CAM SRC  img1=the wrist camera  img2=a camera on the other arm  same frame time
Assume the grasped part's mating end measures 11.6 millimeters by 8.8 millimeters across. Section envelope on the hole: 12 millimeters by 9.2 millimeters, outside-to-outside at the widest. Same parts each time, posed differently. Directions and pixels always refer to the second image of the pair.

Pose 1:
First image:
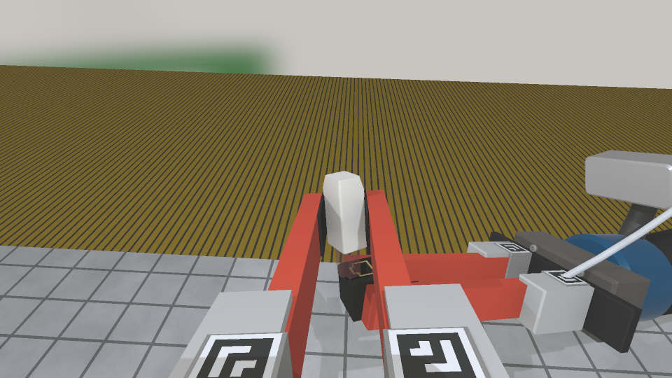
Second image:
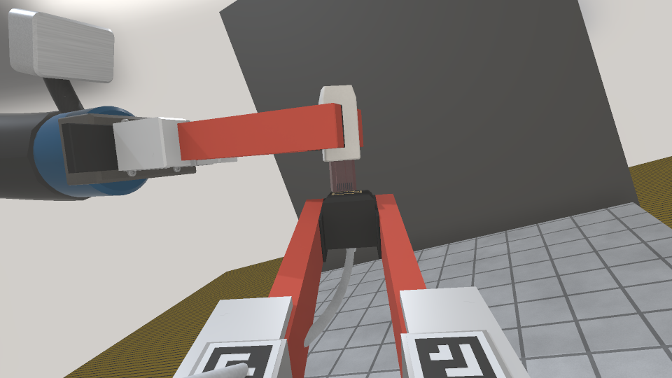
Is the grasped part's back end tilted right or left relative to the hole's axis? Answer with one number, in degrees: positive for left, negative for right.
0
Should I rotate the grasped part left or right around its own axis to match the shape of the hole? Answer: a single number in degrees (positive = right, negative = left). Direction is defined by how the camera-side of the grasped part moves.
-13
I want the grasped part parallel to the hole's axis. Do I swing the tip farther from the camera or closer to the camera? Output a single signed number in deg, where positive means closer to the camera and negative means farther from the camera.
0
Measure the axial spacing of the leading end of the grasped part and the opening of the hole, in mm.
0.3 mm

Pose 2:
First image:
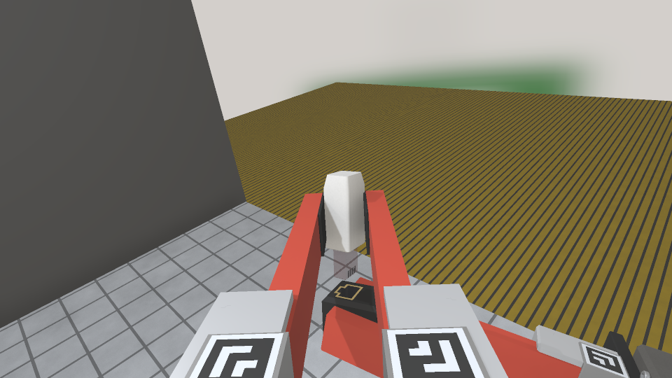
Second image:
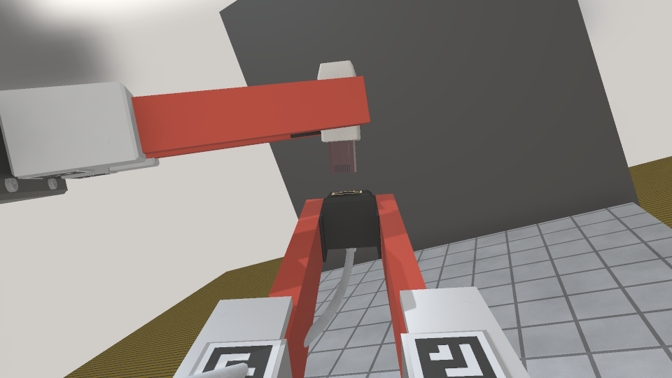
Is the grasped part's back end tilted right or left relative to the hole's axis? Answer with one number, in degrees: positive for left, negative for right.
-1
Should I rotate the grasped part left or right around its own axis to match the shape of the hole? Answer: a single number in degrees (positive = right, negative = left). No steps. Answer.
+7
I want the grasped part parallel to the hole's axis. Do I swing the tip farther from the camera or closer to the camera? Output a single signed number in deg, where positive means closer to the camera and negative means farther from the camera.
0
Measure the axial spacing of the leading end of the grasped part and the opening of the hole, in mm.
9.5 mm

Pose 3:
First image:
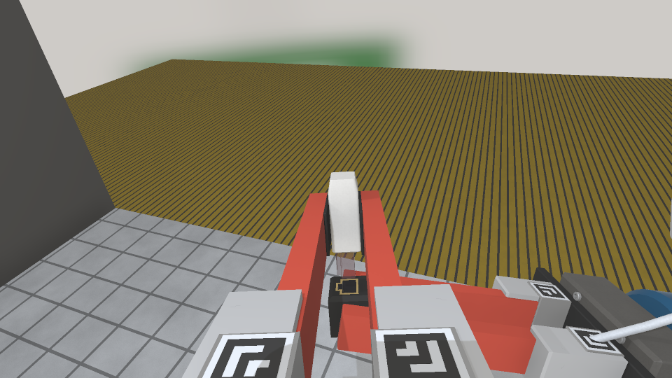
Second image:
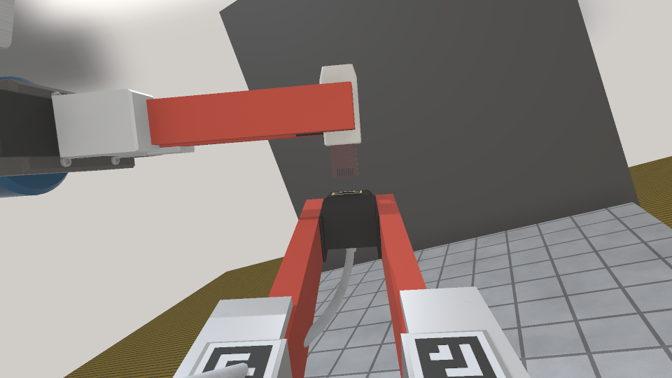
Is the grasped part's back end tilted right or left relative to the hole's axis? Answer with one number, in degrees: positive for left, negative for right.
0
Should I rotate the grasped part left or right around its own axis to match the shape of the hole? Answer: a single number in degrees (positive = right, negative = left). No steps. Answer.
0
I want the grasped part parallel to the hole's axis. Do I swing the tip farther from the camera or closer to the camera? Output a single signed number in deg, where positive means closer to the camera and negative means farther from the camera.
0
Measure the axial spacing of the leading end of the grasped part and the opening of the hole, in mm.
7.7 mm
